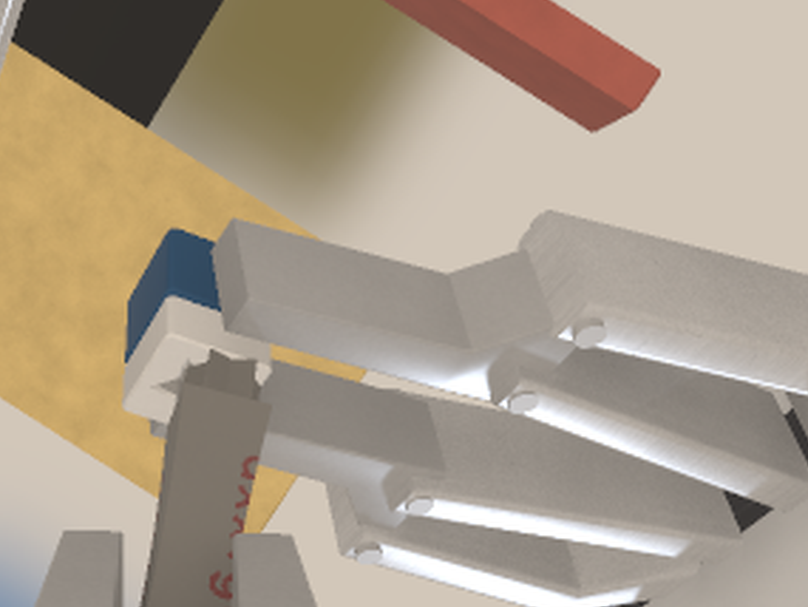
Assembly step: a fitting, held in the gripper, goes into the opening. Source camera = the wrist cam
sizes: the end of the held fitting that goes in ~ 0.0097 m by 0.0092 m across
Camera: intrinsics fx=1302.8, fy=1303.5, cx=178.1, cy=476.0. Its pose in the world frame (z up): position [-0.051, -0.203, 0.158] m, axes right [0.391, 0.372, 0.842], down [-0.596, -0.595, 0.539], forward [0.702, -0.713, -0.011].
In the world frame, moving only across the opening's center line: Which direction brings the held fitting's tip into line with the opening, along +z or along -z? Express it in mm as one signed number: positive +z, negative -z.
2.1

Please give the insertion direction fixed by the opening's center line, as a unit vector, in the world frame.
[0.91, 0.00, -0.41]

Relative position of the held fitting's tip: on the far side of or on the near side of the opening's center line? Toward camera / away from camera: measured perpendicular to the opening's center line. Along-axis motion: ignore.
Near side

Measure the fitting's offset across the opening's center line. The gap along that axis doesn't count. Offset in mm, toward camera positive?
15.6 mm

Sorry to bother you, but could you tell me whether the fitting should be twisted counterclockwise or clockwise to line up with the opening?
Clockwise

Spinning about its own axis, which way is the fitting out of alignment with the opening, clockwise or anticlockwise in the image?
It's out anticlockwise.

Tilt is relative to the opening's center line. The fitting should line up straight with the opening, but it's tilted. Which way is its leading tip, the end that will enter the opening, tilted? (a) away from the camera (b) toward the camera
b

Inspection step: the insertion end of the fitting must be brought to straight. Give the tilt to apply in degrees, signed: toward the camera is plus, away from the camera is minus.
-13°

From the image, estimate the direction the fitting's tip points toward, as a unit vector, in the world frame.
[0.91, 0.26, -0.33]

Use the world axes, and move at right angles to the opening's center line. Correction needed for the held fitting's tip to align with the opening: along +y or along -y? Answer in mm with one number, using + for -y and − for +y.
15.9

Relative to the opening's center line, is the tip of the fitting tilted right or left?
Right

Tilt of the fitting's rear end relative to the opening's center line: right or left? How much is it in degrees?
9° left

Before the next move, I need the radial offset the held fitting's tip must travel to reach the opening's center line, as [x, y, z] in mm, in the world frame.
[0.9, -15.9, 2.1]

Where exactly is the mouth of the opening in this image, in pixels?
(195, 390)

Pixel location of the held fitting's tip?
(226, 369)

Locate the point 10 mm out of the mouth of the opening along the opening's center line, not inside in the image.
(195, 444)

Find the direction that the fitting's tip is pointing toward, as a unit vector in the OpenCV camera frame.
[0.17, -0.87, 0.45]

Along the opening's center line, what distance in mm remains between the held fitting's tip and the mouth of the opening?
11.4 mm

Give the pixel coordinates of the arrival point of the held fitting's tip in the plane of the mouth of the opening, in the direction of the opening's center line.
(226, 307)
